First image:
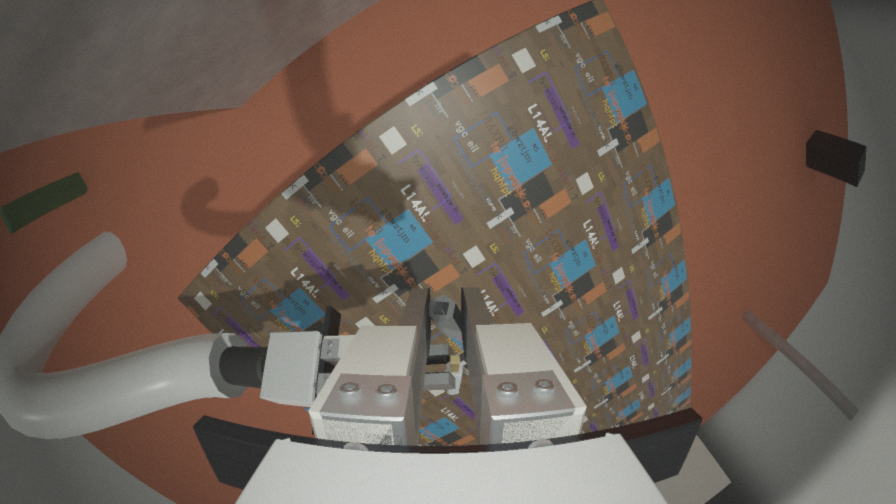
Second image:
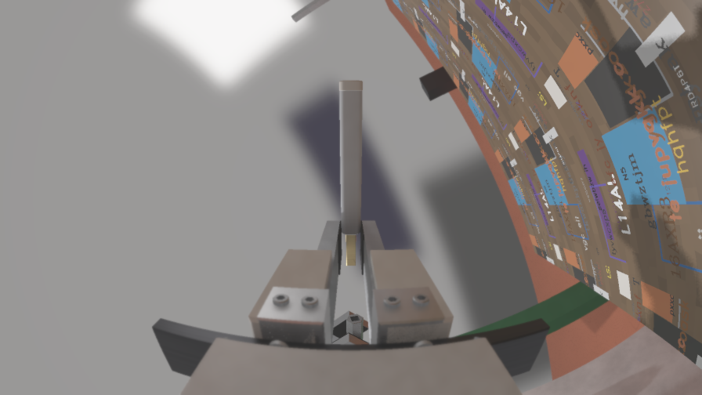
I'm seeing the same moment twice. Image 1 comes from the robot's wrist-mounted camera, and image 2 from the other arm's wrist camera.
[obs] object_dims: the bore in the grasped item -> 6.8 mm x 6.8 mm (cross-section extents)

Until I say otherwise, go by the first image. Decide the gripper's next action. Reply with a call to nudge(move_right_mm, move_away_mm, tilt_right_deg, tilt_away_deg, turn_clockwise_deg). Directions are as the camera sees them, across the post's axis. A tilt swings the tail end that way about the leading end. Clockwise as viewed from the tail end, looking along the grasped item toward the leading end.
nudge(2.6, -3.0, 13, 1, -13)
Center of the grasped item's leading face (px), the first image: (452, 326)
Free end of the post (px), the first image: (455, 359)
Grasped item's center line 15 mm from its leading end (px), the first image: (446, 315)
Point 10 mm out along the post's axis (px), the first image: (455, 355)
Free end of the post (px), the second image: (351, 262)
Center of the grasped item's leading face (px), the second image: (354, 318)
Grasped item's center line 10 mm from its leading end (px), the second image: (354, 327)
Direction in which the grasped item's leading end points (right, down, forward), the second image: [-0.01, -0.99, -0.17]
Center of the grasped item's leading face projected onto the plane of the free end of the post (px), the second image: (355, 265)
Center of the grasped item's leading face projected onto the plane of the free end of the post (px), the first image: (451, 355)
